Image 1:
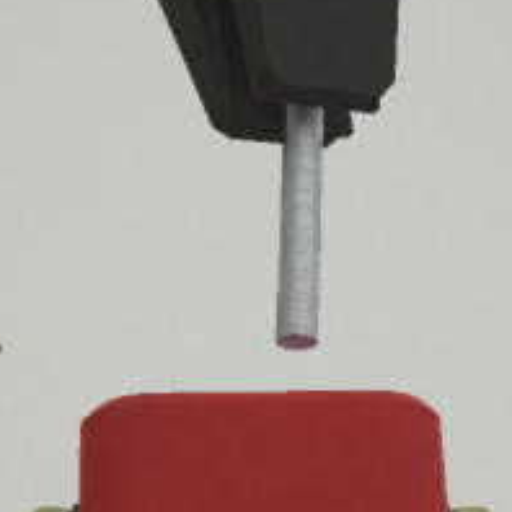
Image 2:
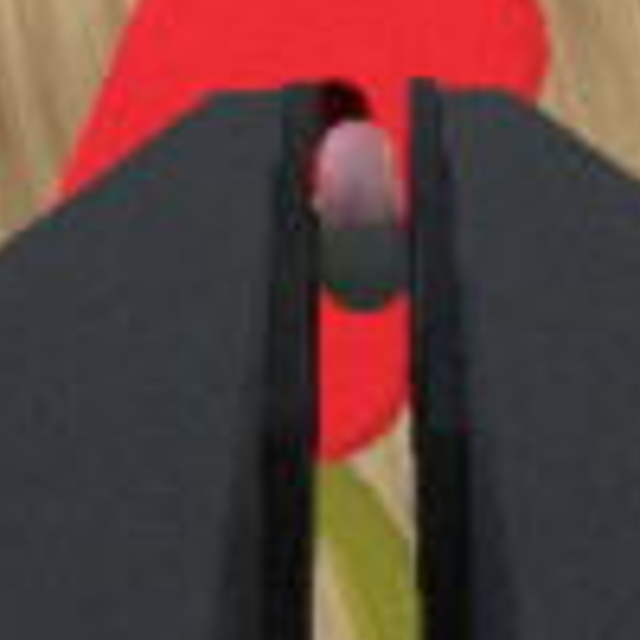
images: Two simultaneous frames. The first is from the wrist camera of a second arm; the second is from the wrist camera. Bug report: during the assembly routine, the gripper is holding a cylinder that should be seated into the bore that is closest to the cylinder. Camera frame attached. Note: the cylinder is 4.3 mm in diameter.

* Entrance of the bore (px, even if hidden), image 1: [300, 422]
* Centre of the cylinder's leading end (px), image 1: [296, 342]
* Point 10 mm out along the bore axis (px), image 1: [296, 329]
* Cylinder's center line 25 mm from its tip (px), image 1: [302, 129]
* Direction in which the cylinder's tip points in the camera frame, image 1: [-0.03, 0.92, -0.39]
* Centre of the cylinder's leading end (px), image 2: [356, 158]
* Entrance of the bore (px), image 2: [334, 118]
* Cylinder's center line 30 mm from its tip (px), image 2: [362, 246]
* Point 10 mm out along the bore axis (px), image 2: [334, 152]
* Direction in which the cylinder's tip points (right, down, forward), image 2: [-0.02, 0.01, 1.00]
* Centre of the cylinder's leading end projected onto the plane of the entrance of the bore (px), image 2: [355, 130]
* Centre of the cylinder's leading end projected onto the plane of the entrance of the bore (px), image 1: [300, 418]

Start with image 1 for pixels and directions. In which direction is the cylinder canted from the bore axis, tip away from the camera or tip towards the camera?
Towards

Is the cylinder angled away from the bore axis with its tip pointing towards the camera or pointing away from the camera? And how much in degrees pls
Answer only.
Towards, 2°

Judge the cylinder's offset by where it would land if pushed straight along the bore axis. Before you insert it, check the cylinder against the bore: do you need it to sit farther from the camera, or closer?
Farther

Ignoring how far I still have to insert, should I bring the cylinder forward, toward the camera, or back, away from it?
I should bring it back.

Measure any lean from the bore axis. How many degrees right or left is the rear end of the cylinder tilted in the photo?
4° right.

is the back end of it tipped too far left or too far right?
right
